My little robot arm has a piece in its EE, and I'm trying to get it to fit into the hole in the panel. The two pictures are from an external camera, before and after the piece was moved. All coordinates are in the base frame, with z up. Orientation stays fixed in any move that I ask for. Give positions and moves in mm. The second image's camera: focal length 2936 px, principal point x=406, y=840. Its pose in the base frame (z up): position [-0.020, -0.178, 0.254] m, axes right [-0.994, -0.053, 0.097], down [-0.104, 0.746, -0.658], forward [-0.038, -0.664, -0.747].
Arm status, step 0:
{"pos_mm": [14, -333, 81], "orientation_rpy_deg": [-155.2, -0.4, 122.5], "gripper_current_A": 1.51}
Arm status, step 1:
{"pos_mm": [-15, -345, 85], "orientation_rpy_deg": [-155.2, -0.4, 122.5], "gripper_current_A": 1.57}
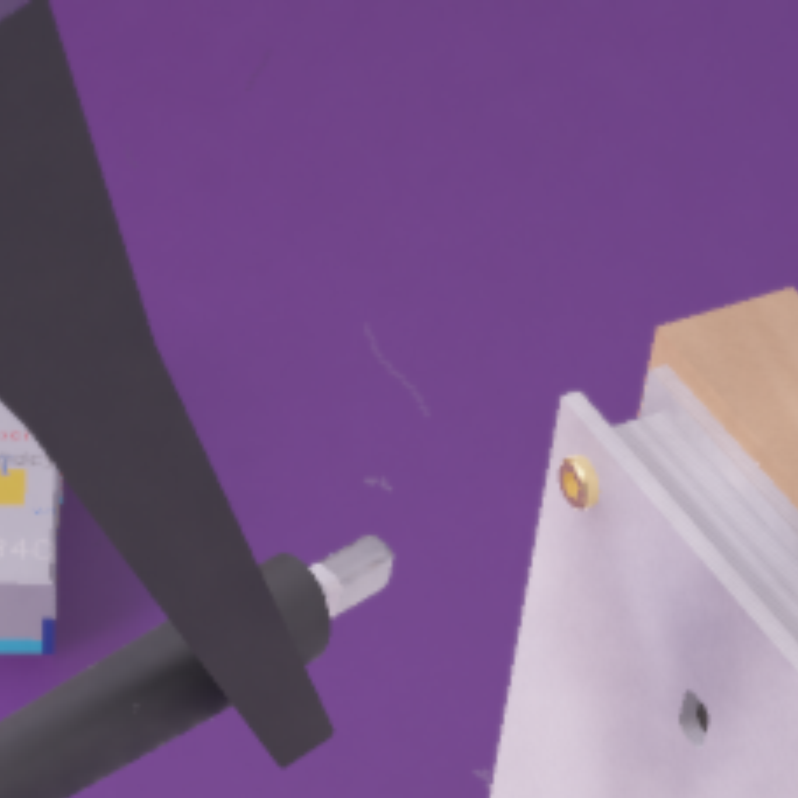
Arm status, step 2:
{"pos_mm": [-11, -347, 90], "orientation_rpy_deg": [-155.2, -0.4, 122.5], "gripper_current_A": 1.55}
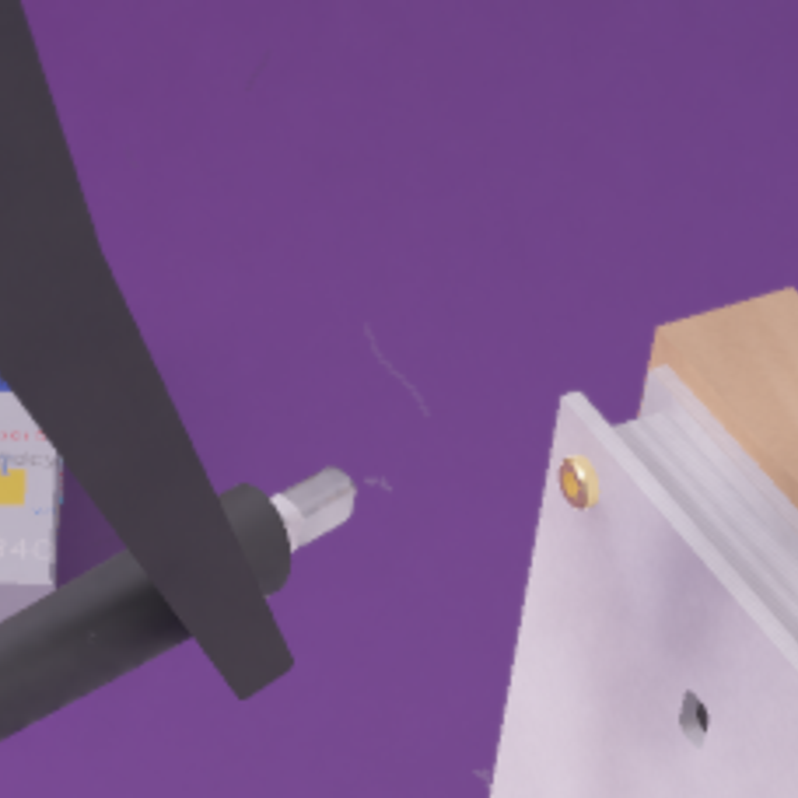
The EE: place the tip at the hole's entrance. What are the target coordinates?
[-44, -349, 66]
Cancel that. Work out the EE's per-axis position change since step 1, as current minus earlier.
[4, -2, 5]
